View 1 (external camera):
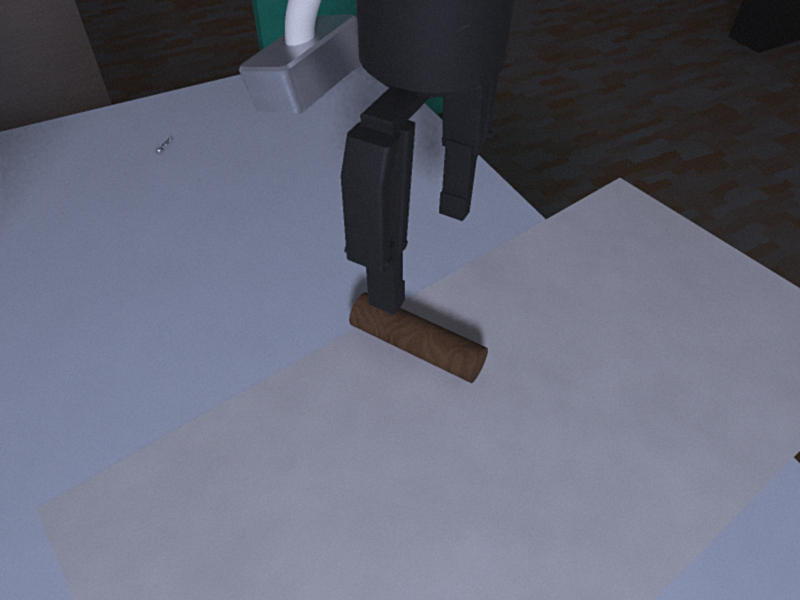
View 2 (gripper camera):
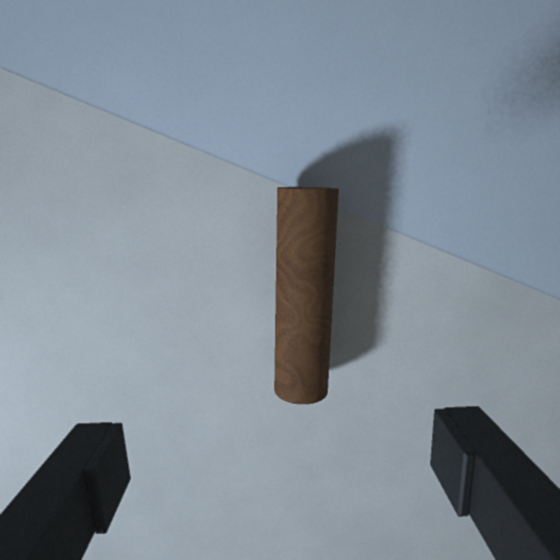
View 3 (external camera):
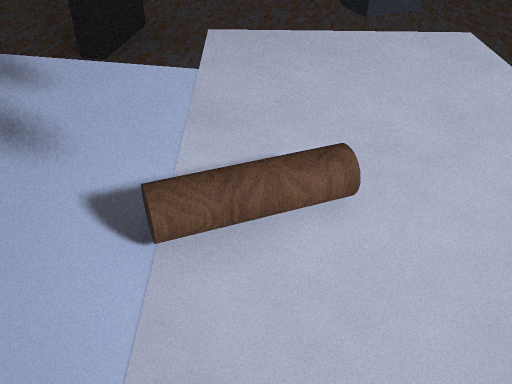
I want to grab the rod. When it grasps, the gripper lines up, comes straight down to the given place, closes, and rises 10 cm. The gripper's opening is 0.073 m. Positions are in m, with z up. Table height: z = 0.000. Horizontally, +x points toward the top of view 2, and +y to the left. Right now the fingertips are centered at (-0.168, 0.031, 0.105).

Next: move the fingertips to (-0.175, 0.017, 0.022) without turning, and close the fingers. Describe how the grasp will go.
It slips out of the fingers as they lift.

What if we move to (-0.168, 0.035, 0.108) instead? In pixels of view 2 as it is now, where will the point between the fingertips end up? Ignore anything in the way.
(261, 450)

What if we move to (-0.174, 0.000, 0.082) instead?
(380, 408)

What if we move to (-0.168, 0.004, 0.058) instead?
(353, 355)

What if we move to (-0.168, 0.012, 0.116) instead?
(370, 475)
